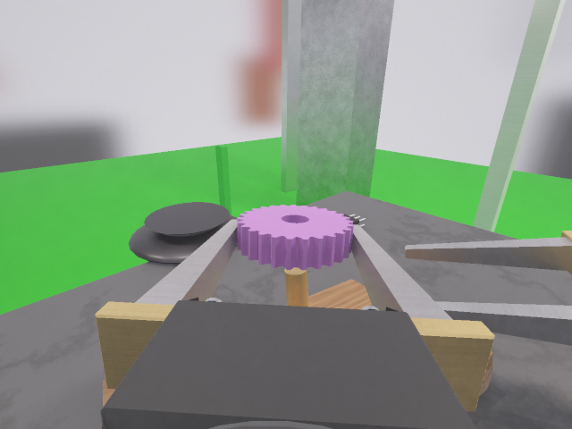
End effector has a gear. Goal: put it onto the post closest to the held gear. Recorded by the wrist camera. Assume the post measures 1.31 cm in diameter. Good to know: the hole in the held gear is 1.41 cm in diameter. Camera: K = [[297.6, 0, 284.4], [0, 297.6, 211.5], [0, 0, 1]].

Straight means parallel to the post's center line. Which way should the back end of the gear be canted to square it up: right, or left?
It should be canted left.
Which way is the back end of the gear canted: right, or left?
It's canted right.
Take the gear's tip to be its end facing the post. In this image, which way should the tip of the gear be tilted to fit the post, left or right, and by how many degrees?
Right, 6 degrees
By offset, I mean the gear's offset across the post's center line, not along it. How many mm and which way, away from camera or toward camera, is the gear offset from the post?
16.9 mm toward the camera.
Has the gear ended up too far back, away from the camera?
No
